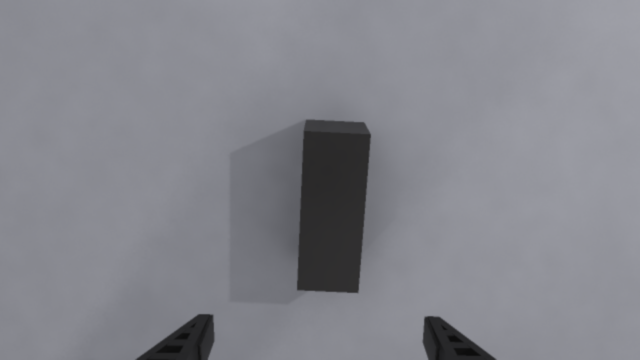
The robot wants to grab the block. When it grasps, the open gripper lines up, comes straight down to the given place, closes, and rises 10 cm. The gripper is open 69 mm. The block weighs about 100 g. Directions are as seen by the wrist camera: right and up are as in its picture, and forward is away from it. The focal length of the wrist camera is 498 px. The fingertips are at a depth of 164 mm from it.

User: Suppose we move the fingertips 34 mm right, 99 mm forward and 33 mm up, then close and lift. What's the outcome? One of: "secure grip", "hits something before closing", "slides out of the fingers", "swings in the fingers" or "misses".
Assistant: hits something before closing
